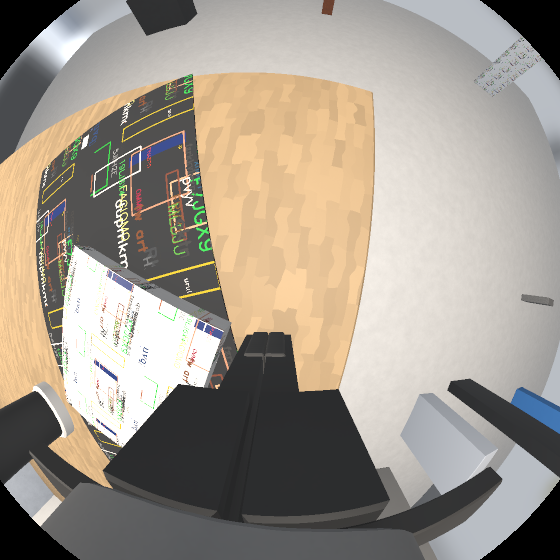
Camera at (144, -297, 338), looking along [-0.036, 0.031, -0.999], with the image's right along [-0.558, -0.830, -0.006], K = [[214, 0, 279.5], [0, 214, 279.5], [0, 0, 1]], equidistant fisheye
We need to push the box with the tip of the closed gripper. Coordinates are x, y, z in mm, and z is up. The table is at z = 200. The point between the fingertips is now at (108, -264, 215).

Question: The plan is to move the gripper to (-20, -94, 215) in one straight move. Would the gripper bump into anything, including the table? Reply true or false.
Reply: false
